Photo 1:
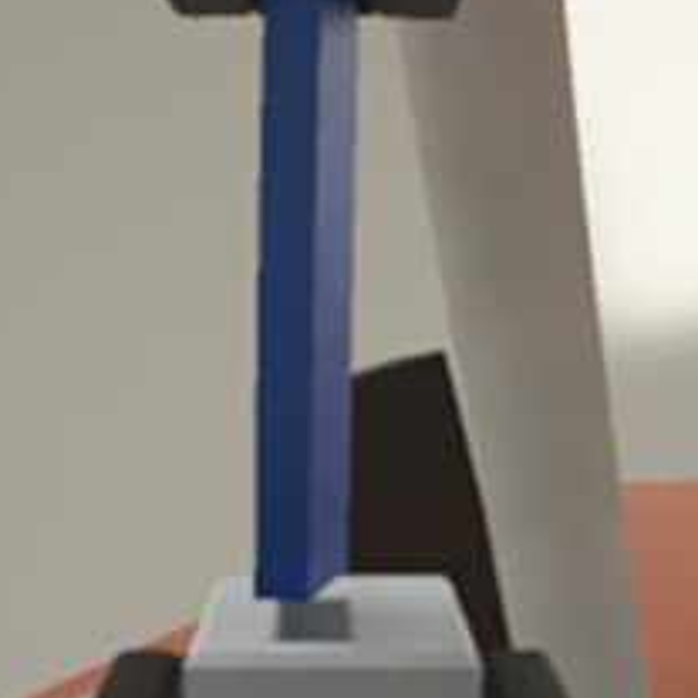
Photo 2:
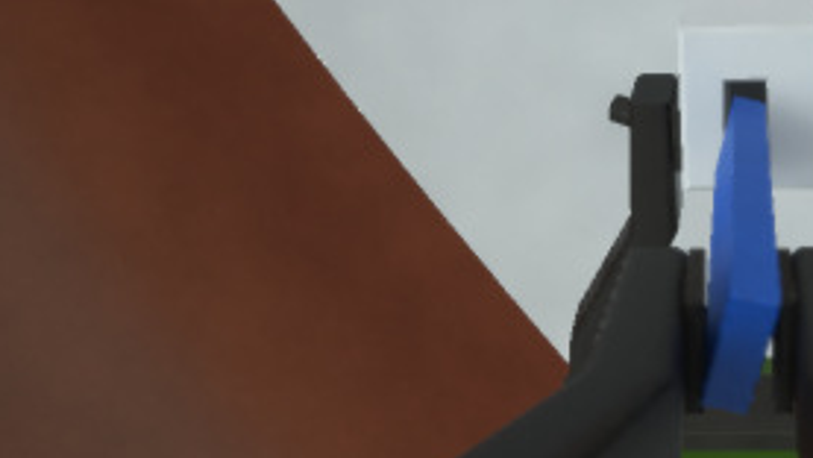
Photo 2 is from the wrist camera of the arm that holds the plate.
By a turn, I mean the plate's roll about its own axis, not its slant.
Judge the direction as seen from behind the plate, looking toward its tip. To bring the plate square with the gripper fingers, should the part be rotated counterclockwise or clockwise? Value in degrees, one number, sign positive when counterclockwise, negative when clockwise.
14
